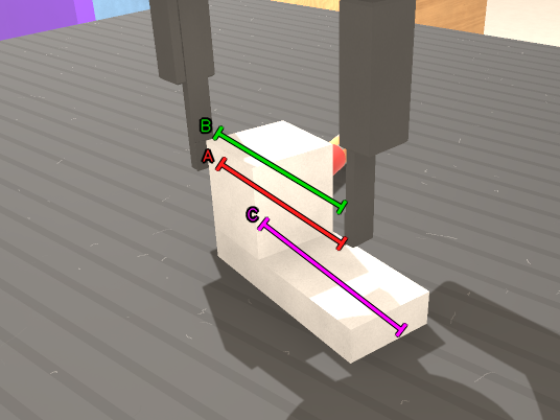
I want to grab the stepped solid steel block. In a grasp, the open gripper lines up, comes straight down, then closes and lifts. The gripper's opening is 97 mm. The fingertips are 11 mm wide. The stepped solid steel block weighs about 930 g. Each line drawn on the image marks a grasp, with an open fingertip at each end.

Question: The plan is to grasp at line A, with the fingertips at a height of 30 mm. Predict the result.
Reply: It's held firmly, and lifts cleanly.
